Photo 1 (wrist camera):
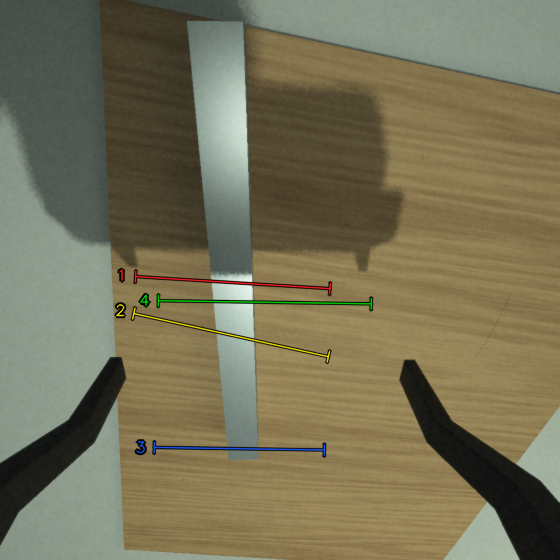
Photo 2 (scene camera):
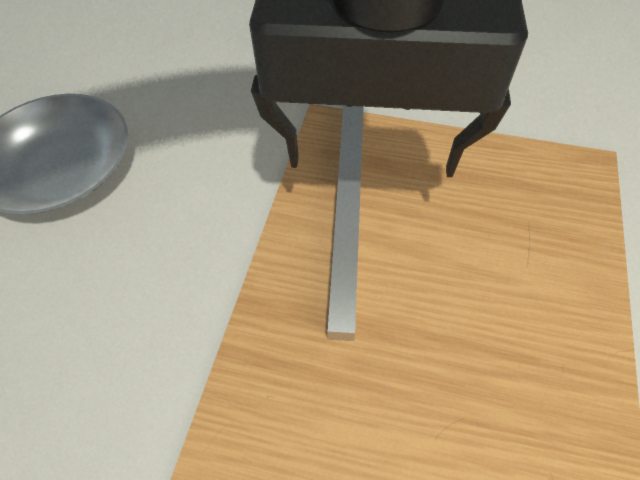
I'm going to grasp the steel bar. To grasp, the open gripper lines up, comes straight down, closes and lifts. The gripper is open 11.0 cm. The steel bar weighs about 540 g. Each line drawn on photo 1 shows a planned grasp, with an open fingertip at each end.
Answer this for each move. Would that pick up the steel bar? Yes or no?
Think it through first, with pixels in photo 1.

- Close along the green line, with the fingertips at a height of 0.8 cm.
Open fingertips: (158, 300) and (371, 303)
Way in: clear.
The fingers overlap it by 0.8 cm from their tips.
Width at the pads: 1.8 cm
Once gripped, the pads press on it head-on.
Weight: about 540 g
Center of mass: (234, 299), 0.1 cm horizontally from the middle of where it's gripped
The pads can hold that.
Answer: Yes
